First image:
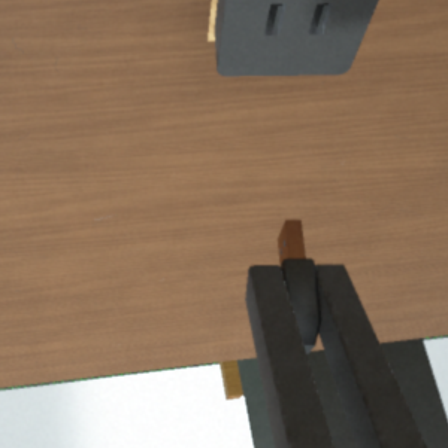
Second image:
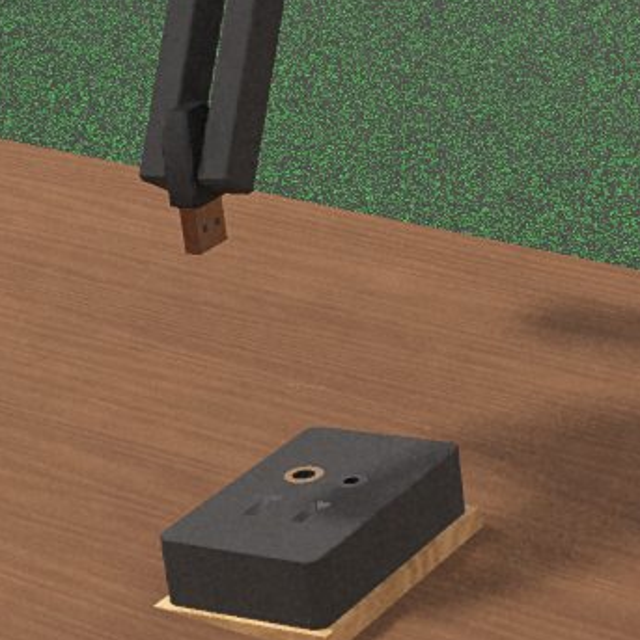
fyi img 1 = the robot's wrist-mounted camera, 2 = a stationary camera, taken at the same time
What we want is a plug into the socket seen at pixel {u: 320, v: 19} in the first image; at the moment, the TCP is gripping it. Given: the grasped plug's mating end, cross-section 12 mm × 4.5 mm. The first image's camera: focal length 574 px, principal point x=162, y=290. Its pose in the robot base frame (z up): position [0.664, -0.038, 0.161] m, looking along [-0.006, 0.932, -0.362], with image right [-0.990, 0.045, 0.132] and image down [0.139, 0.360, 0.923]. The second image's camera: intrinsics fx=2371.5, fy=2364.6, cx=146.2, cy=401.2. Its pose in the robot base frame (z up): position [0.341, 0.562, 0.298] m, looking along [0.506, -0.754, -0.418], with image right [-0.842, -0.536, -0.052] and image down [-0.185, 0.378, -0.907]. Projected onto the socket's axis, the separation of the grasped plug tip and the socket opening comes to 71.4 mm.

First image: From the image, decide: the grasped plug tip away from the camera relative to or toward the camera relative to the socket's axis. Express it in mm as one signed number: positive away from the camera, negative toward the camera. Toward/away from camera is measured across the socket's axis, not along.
1

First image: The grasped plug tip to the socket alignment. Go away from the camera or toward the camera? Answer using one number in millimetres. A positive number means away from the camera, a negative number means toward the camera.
-1

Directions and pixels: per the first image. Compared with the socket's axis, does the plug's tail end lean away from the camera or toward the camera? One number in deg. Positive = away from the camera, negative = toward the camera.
0

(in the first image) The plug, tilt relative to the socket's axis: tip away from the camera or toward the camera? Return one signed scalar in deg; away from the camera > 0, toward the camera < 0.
0

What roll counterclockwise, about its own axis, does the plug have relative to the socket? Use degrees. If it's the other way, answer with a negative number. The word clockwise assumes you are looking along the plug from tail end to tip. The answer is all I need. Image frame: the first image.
0
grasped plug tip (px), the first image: x=288, y=229
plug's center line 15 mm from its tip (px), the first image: x=294, y=278
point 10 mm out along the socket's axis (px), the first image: x=323, y=44
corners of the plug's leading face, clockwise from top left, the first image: x=285, y=219, x=301, y=219, x=292, y=238, x=277, y=239
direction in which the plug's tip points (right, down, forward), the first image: [-0.02, -0.93, 0.37]
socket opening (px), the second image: x=310, y=512
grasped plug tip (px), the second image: x=206, y=246
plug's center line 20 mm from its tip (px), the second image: x=195, y=167
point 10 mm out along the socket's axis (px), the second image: x=305, y=475
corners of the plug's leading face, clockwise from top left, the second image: x=185, y=254, x=212, y=238, x=228, y=239, x=200, y=255
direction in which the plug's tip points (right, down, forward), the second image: [0.15, 0.92, 0.35]
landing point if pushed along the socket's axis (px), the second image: x=245, y=514
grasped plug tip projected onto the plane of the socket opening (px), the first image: x=267, y=35

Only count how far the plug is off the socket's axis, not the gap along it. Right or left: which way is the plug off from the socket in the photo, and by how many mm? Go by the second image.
Left, 16 mm

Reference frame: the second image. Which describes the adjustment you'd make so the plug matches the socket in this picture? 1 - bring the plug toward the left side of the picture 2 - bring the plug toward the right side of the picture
2
